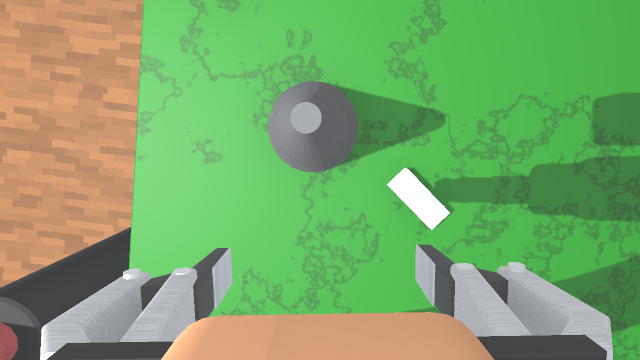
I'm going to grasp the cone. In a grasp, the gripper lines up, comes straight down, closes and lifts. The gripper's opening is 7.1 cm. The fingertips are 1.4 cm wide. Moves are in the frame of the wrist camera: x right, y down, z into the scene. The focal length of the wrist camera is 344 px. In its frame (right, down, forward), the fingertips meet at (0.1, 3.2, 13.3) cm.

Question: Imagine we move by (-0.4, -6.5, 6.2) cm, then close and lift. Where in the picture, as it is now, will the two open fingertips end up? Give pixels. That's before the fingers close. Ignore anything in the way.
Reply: (253, 123) and (378, 120)

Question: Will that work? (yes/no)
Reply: yes
